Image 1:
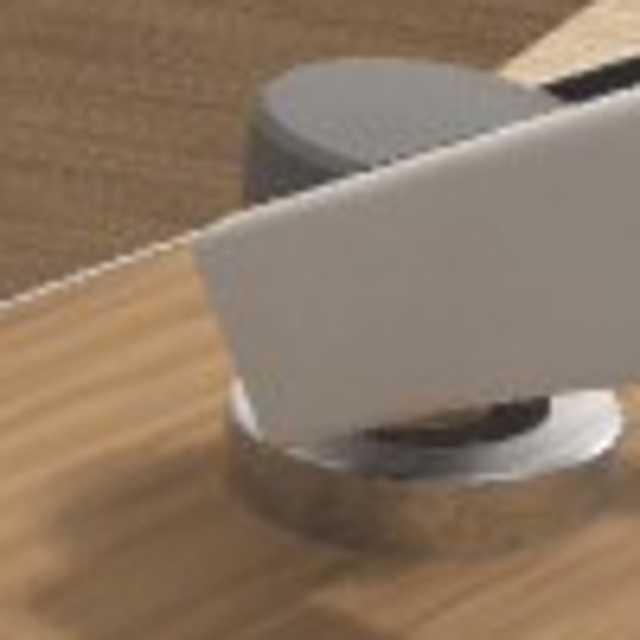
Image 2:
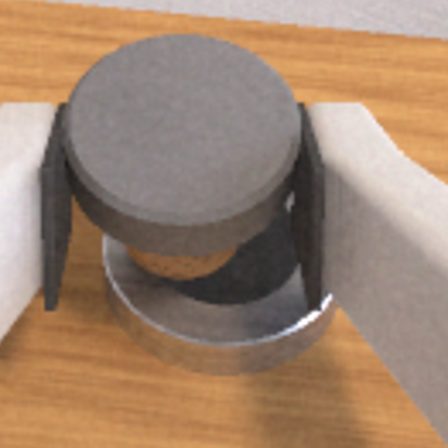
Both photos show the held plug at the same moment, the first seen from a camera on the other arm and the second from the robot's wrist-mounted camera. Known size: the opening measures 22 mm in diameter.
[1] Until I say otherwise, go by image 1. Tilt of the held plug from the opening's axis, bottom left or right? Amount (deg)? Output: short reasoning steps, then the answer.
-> Bottom at (390, 384)
20 mm back along its center line: (428, 165)
If it were straight, that would be at (406, 158)
The difference has a component of 22.6 px right
At about 12.3 px/mm, that's 22.6 / 12.3 = 1.8 mm
Its back end leans asin(1.8 / 20) = 5° that way, so its bottom points left
Final answer: 5 deg left
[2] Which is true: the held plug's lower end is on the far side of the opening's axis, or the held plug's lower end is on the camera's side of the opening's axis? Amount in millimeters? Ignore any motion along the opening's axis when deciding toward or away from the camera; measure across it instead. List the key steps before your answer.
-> Image 1: bottom at (390, 384), opening at (425, 397)
Image 2: bottom at (181, 224), opening at (224, 240)
Let g be the gap along the axis, d the offset away from image 1's camera, and s the offset to the right in image 1
s ≈ -3.0 mm
In image 1 it looks 0.9 mm out along the axis: 0.93 g + 0.38 d = 0.9
In image 2 it looks -6.1 mm across the axis (right is positive): 0.86 d + 0.52 s = -6.1
Solving: g = 3.1 mm, d = -5.3 mm
Final answer: 5.3 mm to the camera's side
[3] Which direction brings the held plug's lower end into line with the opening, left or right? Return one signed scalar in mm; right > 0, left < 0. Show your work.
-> Bottom at (390, 384), opening at (425, 397)
Gap along the axis ≈ 3.1 mm
Pushed straight in, it lands at (388, 418)
Its miss has a component of 35.2 px left
Scale that way ≈ 11.69 px/mm
Offset = 35.2 / 11.69 = 3.0 mm
Final answer: 3.0
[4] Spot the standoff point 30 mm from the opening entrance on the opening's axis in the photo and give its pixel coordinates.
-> (450, 63)
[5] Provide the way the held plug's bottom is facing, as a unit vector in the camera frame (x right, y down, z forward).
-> [-0.20, 0.80, 0.56]
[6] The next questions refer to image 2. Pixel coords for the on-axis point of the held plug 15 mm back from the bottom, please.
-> (181, 161)
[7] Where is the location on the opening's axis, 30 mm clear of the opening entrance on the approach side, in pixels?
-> (230, 89)
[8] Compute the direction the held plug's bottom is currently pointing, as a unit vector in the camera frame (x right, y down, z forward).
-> [0.00, 0.67, 0.75]
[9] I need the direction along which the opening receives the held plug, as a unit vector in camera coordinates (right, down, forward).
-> [0.00, 0.74, 0.67]
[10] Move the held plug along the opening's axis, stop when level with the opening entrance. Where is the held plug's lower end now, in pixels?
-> (181, 238)
